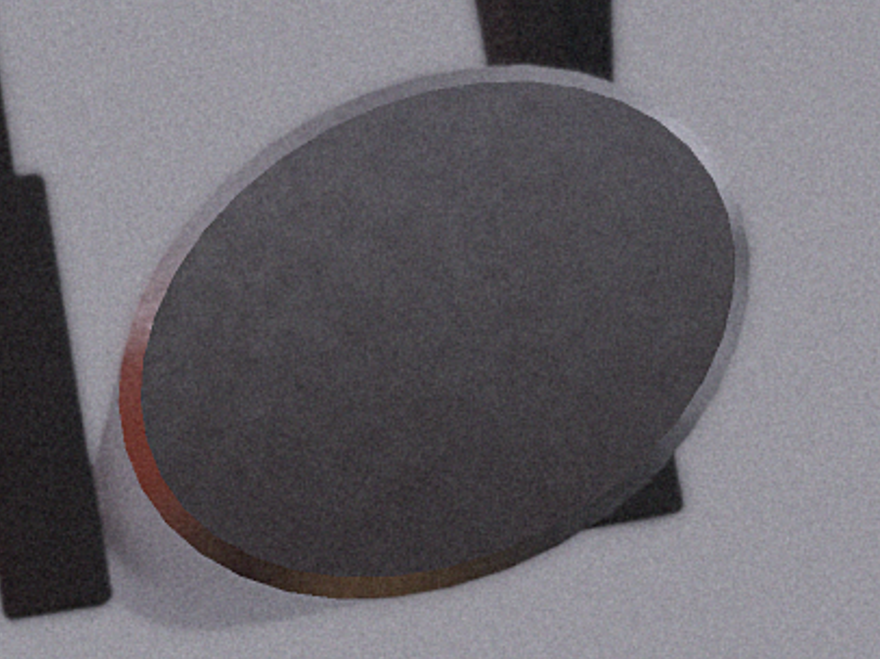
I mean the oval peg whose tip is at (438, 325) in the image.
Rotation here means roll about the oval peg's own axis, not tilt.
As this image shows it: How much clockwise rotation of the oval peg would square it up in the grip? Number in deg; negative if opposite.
19
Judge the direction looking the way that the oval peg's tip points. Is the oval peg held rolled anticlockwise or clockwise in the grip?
Clockwise
